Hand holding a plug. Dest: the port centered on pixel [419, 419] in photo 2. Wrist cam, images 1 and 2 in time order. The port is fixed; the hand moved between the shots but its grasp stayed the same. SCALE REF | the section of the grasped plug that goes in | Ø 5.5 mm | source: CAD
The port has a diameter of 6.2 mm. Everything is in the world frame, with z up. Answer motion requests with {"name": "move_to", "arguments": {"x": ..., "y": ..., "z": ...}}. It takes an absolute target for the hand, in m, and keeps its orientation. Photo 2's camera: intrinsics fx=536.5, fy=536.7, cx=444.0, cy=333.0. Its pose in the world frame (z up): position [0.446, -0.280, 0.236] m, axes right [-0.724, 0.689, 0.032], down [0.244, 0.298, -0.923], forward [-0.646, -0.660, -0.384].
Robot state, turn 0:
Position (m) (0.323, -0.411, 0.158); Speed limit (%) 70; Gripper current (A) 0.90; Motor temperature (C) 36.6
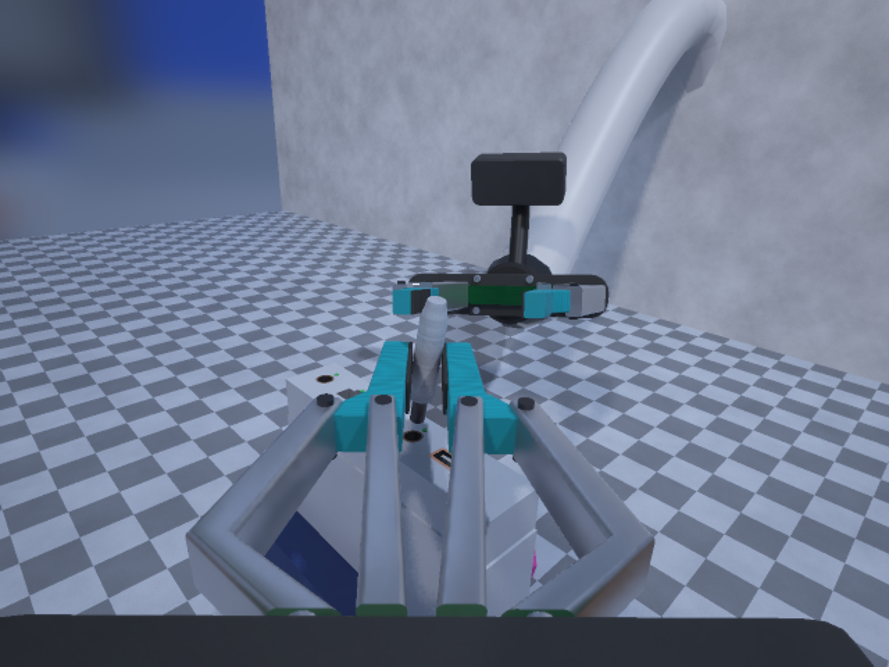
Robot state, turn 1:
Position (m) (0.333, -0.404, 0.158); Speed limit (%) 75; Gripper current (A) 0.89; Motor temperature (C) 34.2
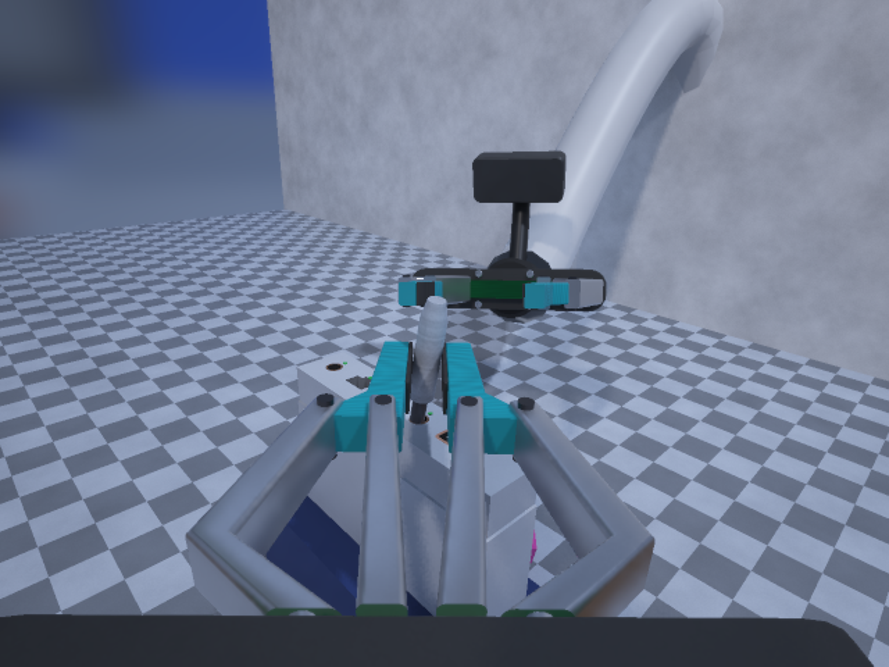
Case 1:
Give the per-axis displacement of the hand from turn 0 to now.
(0.010, 0.007, 0.000)
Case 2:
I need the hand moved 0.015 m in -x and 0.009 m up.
{"name": "move_to", "arguments": {"x": 0.318, "y": -0.404, "z": 0.167}}
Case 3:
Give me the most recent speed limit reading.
75%
